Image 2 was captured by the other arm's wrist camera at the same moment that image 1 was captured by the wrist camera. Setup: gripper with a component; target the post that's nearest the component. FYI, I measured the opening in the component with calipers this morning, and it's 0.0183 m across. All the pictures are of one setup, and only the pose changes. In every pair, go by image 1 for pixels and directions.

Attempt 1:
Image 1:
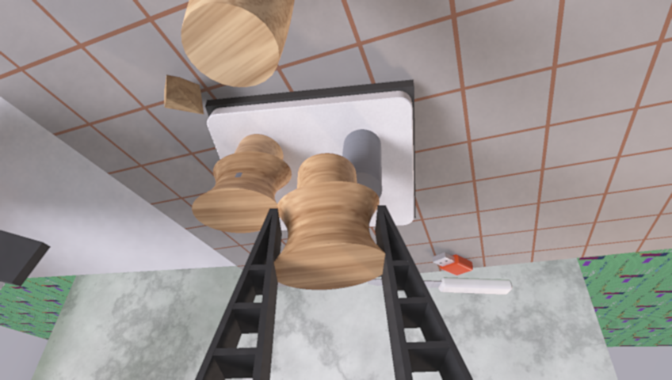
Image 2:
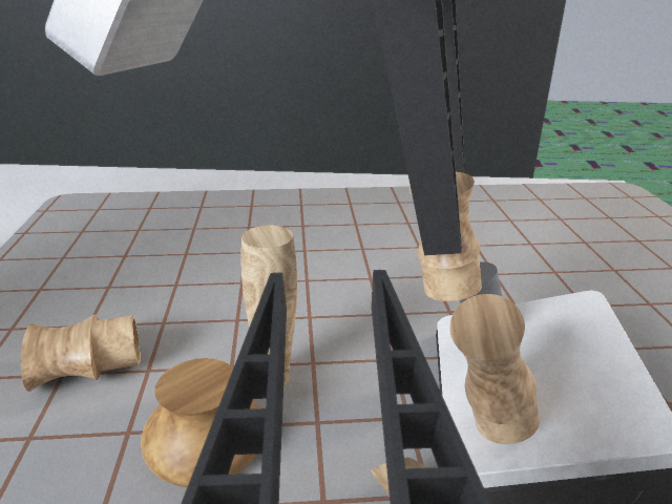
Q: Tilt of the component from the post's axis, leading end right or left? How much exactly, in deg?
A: Left, 7.0°
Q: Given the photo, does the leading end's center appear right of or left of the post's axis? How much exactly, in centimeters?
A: Left, 1.29 cm
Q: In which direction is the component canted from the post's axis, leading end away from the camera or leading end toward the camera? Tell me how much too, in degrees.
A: Toward, 4.8°

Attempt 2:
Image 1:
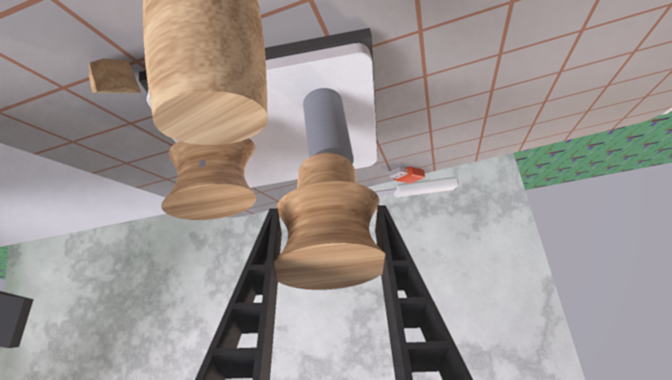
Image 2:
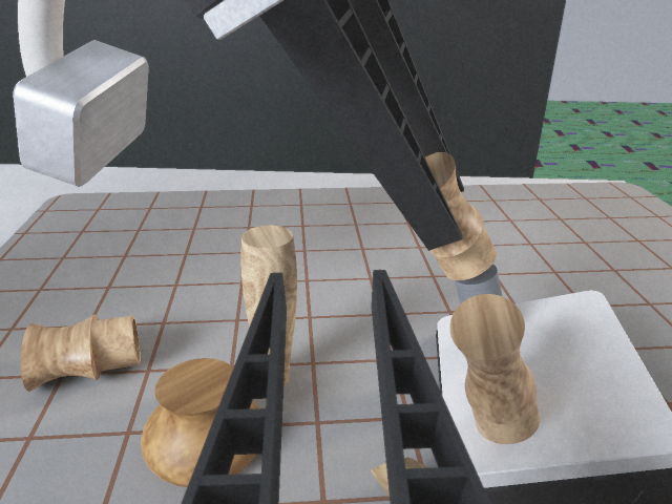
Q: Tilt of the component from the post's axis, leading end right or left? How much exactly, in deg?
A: Right, 4.3°
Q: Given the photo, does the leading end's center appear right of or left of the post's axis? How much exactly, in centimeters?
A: Left, 0.26 cm
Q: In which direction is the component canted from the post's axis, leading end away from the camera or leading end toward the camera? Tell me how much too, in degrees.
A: Away, 12.2°

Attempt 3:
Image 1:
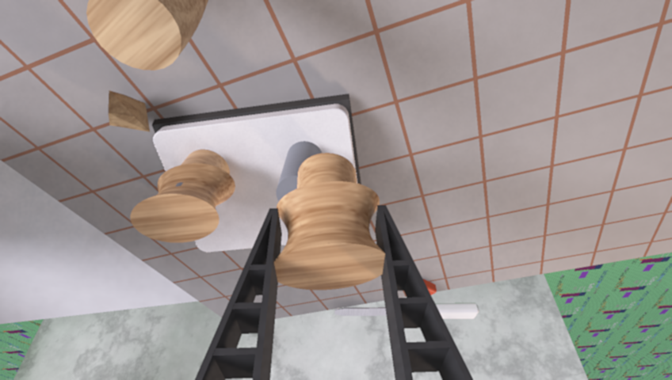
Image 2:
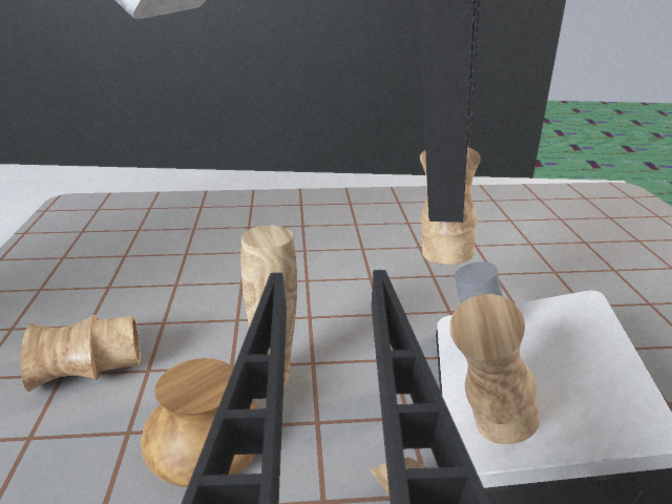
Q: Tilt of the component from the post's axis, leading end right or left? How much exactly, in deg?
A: Left, 5.3°
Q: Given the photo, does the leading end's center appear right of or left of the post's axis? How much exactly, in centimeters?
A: Right, 0.99 cm
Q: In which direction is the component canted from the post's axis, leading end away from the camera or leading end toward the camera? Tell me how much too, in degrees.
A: Toward, 11.8°

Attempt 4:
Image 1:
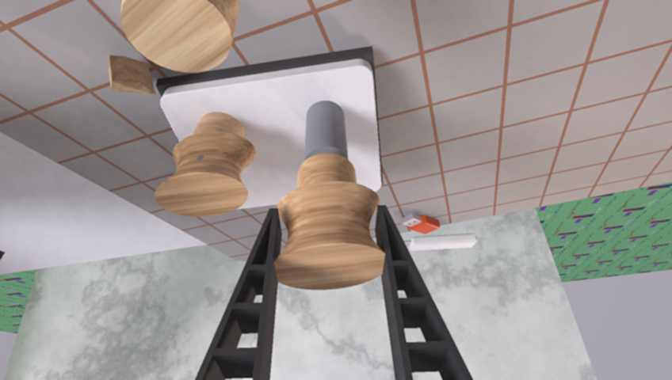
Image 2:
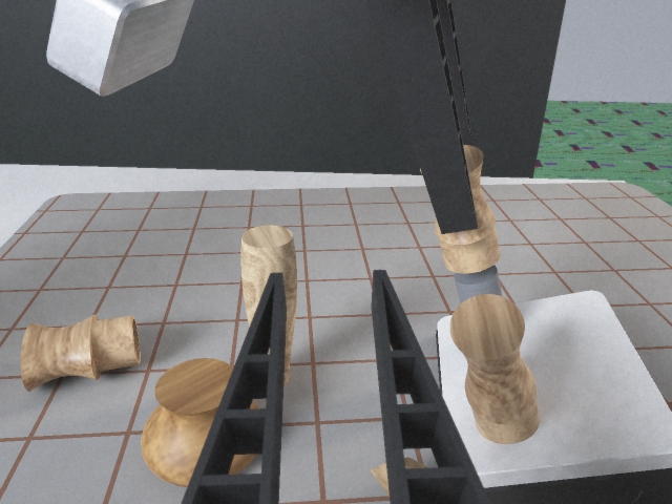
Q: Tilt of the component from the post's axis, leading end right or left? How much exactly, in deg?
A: 0.0°
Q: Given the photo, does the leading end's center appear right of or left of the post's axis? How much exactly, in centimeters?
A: 0.00 cm
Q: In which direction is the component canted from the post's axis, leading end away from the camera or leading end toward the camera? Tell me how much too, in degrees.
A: 0.0°

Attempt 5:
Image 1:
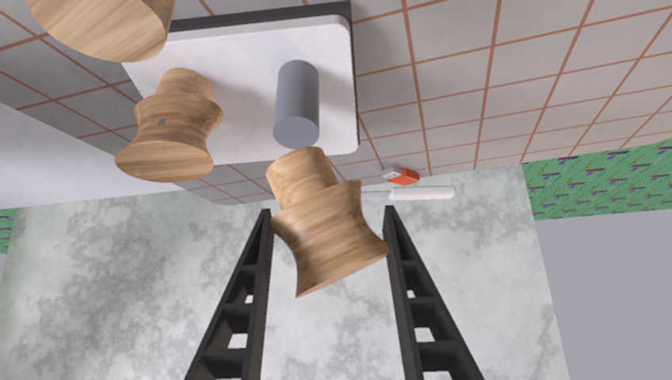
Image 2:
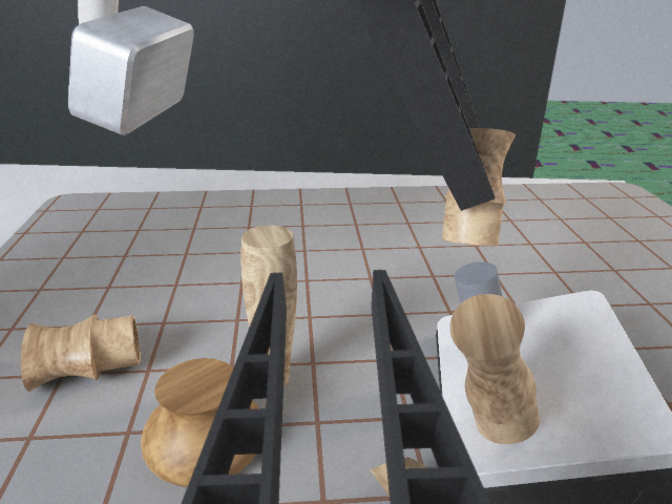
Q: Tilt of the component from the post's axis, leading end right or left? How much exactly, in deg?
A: Left, 25.3°
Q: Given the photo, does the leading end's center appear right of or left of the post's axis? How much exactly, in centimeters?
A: 0.00 cm
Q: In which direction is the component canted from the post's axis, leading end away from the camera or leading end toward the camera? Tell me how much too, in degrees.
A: Toward, 15.4°
